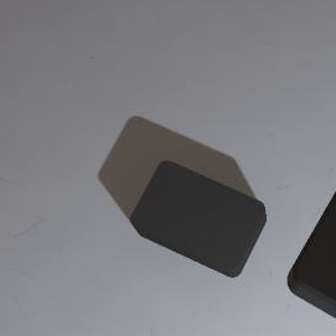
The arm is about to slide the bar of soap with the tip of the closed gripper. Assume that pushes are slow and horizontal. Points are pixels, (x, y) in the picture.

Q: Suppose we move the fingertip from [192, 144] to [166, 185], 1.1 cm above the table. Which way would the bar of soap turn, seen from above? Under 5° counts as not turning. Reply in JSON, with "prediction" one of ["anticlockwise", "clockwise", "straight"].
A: {"prediction": "anticlockwise"}
